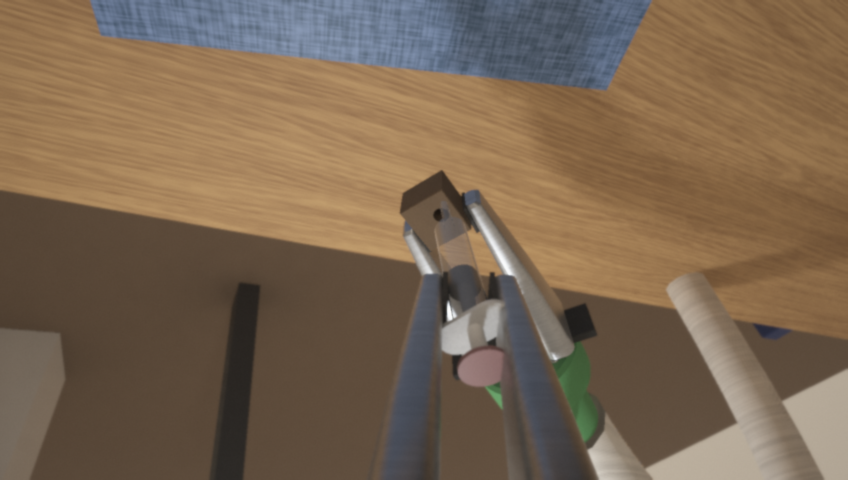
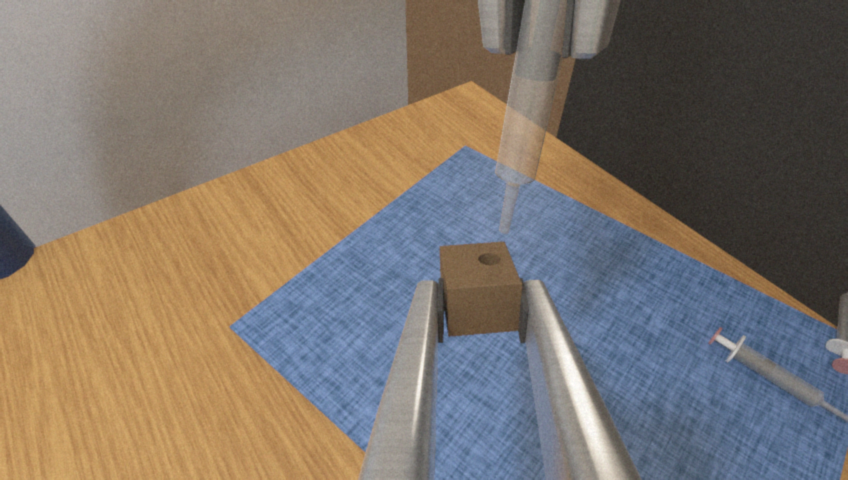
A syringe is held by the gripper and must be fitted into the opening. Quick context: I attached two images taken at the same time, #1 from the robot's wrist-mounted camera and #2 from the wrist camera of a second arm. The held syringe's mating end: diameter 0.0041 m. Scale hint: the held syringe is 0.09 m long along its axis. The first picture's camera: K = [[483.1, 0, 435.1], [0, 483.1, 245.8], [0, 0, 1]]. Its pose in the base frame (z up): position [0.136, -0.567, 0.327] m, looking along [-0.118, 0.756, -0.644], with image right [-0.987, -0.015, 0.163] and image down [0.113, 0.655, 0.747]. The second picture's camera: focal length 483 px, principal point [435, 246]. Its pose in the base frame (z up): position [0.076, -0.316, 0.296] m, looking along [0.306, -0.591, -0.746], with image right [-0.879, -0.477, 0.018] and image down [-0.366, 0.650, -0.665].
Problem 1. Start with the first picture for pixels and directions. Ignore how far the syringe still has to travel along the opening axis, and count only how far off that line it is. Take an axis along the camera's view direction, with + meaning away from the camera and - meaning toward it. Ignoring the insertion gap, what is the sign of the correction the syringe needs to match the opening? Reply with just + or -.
+
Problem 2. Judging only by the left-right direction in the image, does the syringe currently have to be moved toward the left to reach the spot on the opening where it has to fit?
Yes
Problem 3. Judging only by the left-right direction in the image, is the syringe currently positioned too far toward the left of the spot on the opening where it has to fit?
No
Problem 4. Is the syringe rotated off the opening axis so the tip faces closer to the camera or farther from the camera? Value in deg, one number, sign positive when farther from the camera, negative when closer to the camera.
0.7
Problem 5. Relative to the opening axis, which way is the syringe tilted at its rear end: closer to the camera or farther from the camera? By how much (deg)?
closer, 0.7°
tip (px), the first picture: [443, 204]
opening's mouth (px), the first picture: [441, 215]
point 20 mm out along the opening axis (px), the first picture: [440, 240]
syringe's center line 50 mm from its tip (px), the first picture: [461, 277]
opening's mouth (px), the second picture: [489, 259]
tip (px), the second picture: [503, 230]
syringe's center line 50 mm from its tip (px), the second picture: [535, 75]
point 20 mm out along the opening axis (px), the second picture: [491, 203]
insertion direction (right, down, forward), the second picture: [0.03, 0.85, 0.52]
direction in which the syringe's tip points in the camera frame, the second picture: [-0.09, 0.82, 0.56]
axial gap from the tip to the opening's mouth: 6.0 mm
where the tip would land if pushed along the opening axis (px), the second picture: [503, 246]
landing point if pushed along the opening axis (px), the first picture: [443, 197]
